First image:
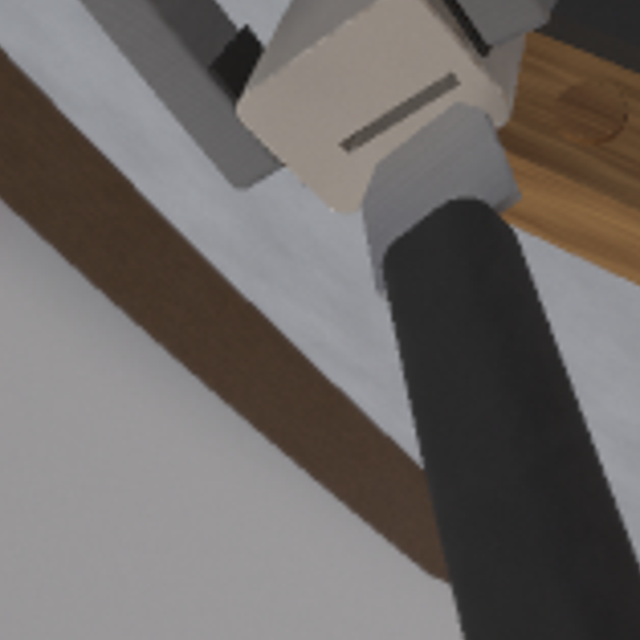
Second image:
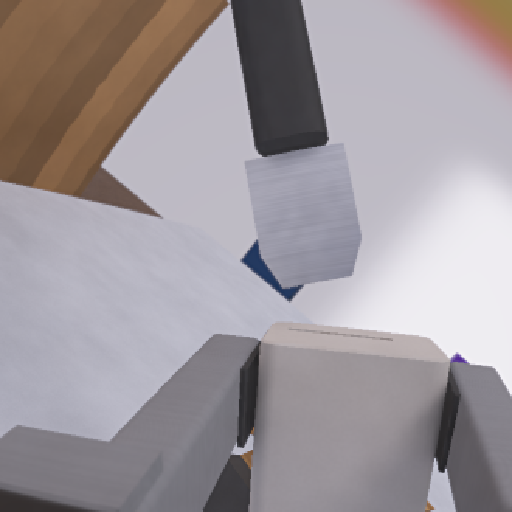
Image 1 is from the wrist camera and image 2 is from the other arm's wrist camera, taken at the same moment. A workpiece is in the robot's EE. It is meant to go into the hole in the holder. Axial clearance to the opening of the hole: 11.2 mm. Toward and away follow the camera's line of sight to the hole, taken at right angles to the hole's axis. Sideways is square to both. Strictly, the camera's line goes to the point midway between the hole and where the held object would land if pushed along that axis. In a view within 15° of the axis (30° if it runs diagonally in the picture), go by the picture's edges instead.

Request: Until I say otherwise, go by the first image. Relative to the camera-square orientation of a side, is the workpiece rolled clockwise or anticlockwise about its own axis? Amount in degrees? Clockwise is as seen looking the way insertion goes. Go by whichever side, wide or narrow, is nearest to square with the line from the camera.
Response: 26 degrees anticlockwise
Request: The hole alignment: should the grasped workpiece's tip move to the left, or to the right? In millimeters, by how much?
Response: 3.8 mm left
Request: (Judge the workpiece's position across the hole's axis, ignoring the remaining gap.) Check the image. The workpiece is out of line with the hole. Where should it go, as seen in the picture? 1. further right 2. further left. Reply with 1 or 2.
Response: 2
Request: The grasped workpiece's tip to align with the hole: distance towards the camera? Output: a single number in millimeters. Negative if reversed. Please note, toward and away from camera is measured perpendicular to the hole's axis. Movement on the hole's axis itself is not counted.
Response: -4.9
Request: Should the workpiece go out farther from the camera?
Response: Yes
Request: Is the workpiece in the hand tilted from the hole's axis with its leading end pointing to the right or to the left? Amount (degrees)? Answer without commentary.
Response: 14 degrees left
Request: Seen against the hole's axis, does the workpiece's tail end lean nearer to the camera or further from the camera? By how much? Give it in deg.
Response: 9 degrees nearer
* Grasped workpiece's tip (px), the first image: (417, 134)
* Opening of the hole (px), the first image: (398, 113)
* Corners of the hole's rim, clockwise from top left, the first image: (338, 143), (451, 71), (461, 83), (349, 153)
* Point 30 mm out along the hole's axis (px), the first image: (363, 230)
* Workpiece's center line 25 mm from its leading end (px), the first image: (441, 224)
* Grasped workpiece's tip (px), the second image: (317, 282)
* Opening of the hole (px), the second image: (339, 334)
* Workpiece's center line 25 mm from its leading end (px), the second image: (298, 174)
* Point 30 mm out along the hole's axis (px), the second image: (353, 201)
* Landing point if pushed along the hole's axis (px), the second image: (312, 331)
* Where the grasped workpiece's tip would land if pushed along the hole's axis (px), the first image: (428, 95)
